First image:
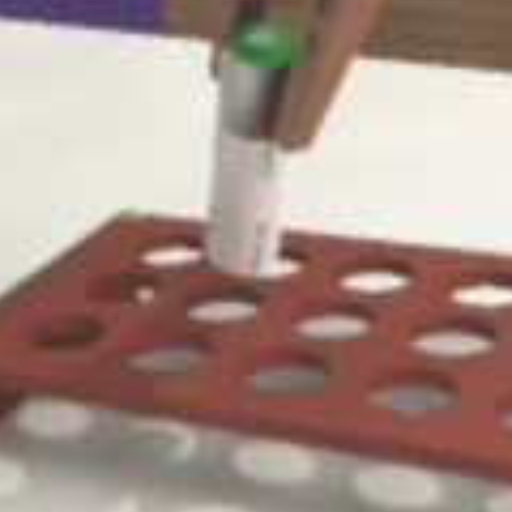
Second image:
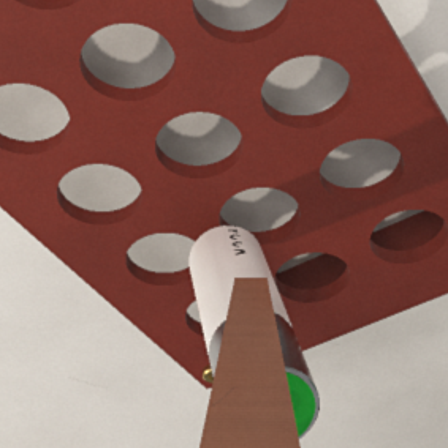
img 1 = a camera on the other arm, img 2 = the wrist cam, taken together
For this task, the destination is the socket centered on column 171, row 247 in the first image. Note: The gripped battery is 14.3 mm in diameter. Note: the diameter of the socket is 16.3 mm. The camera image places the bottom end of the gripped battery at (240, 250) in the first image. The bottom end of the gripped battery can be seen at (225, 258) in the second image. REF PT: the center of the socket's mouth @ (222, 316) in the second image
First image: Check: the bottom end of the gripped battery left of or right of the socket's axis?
right

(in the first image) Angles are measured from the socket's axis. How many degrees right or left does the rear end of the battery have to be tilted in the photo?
7° left.

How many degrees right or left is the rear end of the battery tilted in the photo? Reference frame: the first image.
7° right.

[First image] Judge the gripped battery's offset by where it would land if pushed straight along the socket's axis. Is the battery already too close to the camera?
Yes

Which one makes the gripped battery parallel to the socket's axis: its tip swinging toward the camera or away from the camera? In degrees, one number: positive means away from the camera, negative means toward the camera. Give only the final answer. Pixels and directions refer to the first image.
-22
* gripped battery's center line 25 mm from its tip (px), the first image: (250, 151)
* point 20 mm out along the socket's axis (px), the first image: (163, 157)
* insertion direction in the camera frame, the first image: [0.09, 0.98, 0.16]
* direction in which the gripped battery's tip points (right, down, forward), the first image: [-0.01, 0.85, 0.52]
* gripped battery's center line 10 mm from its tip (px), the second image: (232, 282)
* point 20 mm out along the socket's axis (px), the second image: (226, 394)
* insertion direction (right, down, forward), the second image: [-0.06, -0.66, 0.75]
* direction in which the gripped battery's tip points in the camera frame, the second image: [-0.14, -0.32, 0.94]
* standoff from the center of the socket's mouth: 8 mm
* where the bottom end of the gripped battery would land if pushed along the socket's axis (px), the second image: (223, 230)
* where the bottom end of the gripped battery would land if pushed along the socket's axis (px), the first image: (243, 287)

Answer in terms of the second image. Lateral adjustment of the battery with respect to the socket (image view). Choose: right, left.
Left

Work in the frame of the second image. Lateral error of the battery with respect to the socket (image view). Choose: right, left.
Right
